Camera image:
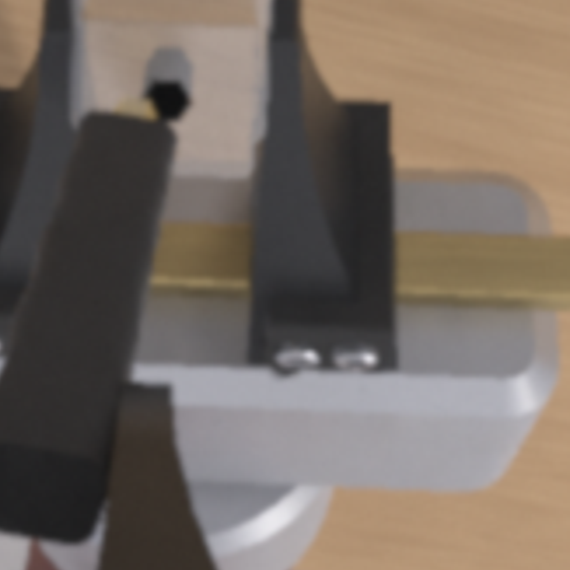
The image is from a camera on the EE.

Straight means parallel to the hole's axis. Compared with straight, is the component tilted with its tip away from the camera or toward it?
It's tilted with its tip away from the camera.

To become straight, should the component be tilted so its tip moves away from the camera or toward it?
It should be tilted so its tip moves toward the camera.

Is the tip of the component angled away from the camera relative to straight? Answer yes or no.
yes

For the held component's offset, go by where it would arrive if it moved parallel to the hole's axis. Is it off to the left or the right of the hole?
left

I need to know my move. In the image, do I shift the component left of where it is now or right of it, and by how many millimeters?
Right of it, 3.2 mm

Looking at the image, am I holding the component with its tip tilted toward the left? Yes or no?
No

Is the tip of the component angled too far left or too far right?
Too far right

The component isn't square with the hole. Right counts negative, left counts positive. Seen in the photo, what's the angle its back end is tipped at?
3°

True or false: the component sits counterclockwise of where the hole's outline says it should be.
False.

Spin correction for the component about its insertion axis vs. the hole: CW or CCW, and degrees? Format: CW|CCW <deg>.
CCW 7

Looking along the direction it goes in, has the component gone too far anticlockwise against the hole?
No
